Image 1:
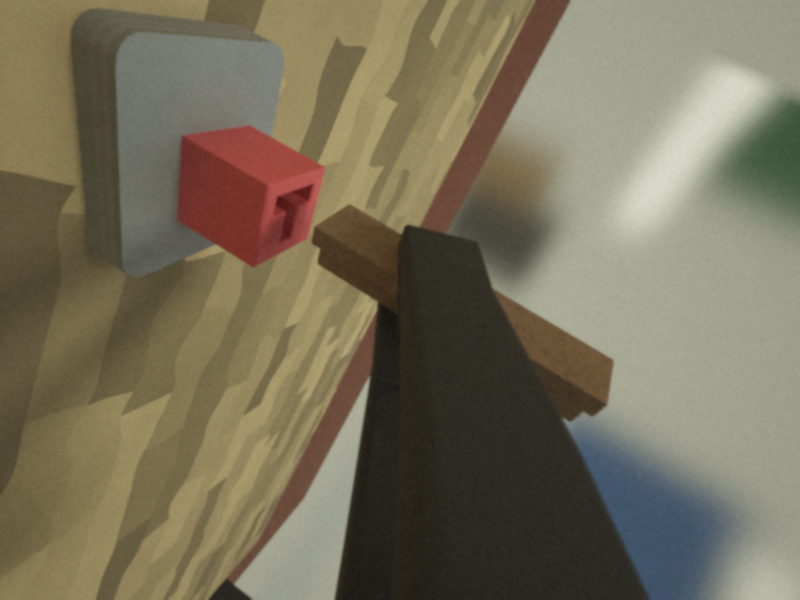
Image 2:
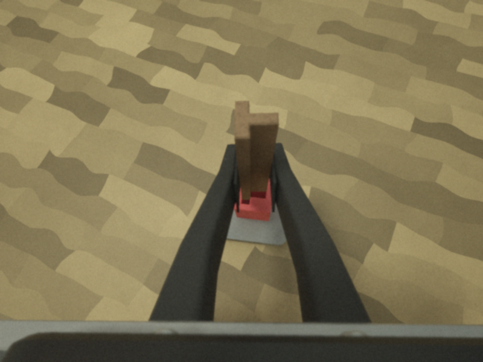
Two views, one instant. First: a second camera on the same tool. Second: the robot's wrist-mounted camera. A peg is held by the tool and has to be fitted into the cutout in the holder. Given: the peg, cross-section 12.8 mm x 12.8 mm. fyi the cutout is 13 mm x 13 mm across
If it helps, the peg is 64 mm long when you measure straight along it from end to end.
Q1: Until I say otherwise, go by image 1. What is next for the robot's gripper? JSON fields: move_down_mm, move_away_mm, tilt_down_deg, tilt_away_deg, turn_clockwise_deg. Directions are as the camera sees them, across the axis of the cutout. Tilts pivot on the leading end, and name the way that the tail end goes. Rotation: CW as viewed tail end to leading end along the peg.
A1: {"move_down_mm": 0.0, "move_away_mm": -0.1, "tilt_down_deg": -1, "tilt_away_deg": -1, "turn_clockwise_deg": 7}
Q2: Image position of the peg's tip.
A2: (326, 237)
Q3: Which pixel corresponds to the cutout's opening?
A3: (291, 216)
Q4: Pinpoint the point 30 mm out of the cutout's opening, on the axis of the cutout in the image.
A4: (405, 284)
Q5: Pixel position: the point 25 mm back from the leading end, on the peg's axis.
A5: (422, 296)
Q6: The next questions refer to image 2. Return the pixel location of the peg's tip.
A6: (254, 188)
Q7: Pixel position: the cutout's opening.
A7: (254, 193)
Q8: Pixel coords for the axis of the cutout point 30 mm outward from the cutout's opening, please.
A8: (253, 173)
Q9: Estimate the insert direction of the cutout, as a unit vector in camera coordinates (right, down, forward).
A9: [0.05, 0.34, 0.94]
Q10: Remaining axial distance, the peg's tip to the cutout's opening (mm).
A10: 9.5 mm
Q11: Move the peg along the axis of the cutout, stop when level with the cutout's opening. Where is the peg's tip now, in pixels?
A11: (254, 193)
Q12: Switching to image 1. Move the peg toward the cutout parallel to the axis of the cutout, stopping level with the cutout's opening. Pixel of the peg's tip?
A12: (291, 217)
